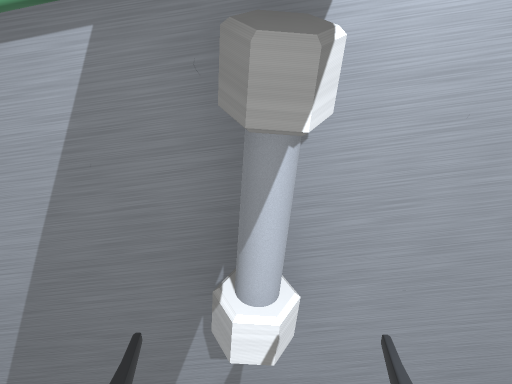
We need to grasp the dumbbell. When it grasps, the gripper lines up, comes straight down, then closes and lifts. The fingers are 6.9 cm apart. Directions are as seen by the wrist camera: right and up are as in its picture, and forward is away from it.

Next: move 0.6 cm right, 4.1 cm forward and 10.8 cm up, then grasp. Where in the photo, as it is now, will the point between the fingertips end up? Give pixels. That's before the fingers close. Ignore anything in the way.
(274, 17)

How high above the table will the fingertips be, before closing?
1.5 cm

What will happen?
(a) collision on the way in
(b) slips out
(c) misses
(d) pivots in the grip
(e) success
b
